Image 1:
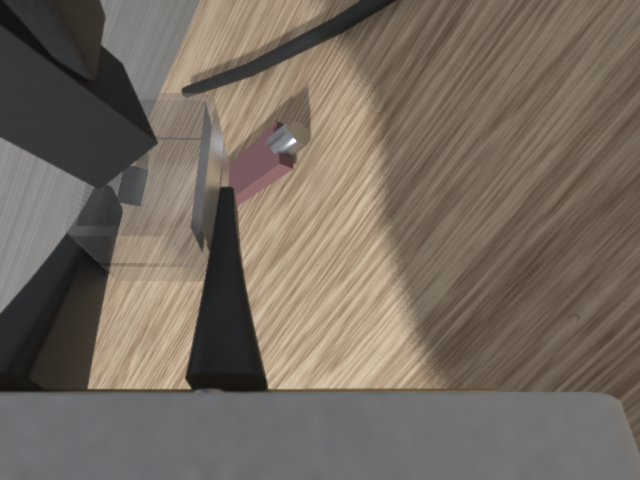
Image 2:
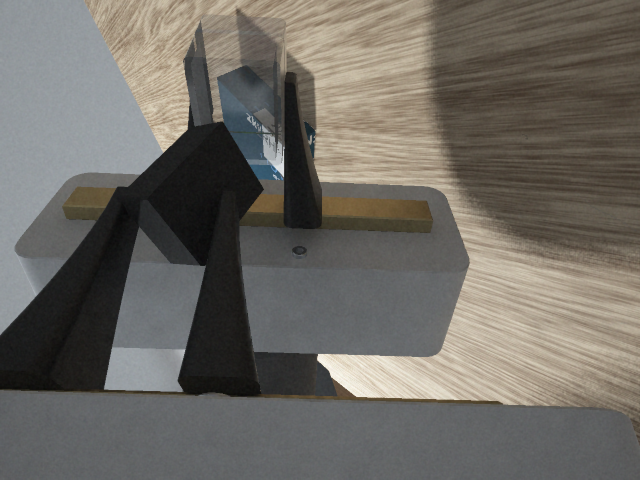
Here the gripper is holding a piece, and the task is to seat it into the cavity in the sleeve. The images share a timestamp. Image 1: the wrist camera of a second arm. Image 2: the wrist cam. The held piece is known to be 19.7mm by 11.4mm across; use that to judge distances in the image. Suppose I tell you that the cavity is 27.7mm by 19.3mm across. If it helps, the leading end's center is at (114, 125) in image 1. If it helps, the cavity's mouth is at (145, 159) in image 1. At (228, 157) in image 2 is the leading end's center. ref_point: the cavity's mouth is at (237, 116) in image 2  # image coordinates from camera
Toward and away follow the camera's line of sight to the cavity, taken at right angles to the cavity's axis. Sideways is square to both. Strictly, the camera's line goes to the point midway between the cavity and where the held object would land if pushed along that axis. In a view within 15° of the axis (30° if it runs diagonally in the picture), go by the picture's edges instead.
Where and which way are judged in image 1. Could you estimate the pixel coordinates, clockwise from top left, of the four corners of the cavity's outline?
(105, 98), (205, 101), (190, 227), (76, 225)
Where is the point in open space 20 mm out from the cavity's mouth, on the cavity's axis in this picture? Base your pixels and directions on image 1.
(105, 80)
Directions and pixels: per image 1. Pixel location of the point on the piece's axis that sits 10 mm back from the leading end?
(58, 85)
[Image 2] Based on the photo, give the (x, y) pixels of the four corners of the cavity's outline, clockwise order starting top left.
(190, 63), (272, 67), (275, 160), (206, 157)
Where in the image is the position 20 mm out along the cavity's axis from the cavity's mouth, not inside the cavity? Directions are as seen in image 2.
(225, 166)
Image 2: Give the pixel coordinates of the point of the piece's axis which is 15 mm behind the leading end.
(192, 197)
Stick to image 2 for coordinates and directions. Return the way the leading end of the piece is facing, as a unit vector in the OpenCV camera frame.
[0.43, -0.70, 0.57]
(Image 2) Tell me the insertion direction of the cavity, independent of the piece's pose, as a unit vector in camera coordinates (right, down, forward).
[0.01, -0.75, 0.67]
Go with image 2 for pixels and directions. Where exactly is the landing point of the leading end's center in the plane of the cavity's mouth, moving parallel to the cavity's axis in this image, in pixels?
(235, 125)
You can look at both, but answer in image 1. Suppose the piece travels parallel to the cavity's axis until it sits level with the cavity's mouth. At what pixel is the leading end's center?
(140, 172)
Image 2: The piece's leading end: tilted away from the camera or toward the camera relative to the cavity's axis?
Toward
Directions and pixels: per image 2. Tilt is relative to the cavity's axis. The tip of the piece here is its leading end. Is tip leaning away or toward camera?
toward
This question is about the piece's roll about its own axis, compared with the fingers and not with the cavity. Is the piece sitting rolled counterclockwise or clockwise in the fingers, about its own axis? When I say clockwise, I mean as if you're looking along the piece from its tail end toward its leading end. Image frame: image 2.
Counterclockwise
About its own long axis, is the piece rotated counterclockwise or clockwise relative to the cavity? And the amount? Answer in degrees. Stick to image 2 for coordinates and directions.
28° counterclockwise
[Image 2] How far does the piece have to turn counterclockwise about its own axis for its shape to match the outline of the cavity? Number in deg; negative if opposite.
-28
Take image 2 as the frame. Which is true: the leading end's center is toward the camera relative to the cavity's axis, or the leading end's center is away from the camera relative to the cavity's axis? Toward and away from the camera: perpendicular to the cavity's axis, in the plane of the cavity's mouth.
Away
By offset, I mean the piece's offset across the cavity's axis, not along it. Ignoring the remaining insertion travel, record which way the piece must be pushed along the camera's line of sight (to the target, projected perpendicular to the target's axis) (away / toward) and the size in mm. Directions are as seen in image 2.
Toward, 2.9 mm
